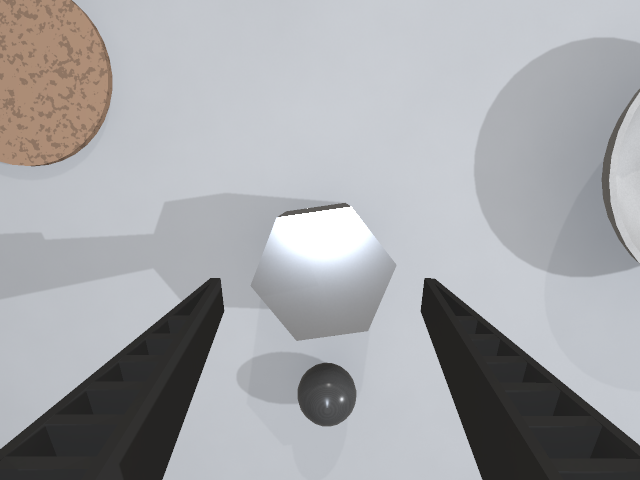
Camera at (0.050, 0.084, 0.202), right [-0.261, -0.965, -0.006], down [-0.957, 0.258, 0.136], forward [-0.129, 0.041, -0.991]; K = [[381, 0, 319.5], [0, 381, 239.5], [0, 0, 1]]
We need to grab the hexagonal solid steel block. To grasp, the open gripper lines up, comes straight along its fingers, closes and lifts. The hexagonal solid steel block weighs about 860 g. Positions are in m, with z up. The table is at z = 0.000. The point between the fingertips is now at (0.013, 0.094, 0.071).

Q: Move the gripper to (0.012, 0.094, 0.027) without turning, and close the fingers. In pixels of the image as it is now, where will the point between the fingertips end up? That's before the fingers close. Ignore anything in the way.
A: (322, 273)

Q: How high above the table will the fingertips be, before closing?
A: 0.027 m

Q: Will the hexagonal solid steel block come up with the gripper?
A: Yes

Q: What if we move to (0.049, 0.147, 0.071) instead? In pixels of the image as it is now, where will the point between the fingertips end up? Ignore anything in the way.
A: (148, 237)

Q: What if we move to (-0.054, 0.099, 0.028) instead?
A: (347, 402)

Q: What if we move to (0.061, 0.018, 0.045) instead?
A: (476, 116)

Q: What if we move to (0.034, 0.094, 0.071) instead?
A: (307, 240)

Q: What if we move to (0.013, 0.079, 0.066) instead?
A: (362, 280)

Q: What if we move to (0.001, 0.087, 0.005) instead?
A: (340, 278)
